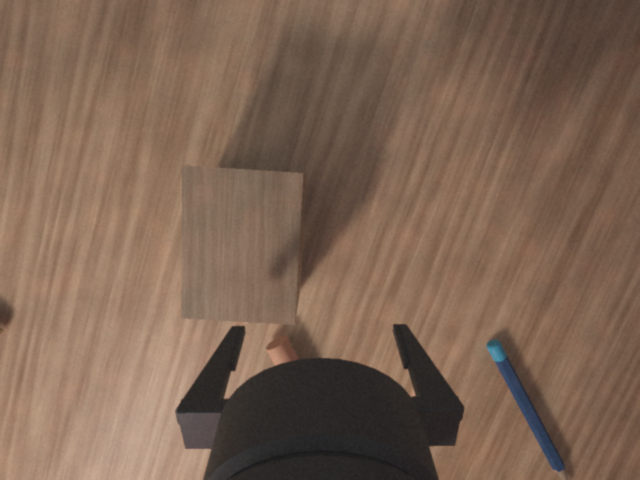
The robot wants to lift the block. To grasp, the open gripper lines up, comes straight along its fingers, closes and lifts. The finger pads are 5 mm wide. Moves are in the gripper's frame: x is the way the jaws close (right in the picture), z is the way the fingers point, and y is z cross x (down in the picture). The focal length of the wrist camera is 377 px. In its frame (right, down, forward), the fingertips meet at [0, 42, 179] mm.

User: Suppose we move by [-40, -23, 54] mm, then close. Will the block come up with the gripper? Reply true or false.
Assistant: true

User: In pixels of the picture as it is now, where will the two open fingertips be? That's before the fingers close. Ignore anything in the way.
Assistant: [188, 238] and [309, 237]

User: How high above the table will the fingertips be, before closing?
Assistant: 34 mm

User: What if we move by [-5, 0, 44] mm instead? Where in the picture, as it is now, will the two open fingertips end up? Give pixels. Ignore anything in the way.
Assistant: [250, 281] and [370, 280]

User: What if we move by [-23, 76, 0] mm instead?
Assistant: [216, 440] and [341, 438]
